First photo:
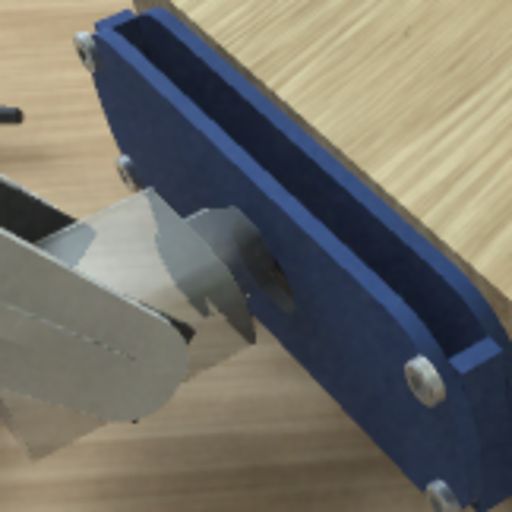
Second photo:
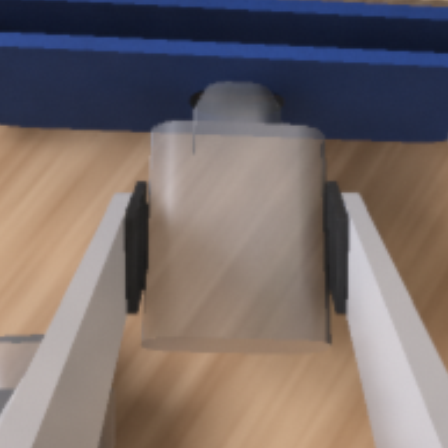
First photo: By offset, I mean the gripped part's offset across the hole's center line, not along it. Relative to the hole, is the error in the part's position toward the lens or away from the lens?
Toward the lens
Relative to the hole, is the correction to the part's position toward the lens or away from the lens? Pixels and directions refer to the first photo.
Away from the lens
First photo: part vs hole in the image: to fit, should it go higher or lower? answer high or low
low
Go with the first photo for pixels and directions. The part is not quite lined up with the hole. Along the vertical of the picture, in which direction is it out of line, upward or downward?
Upward
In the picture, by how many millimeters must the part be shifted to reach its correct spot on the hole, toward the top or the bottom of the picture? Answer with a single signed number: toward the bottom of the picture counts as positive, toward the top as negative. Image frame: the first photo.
+4 mm
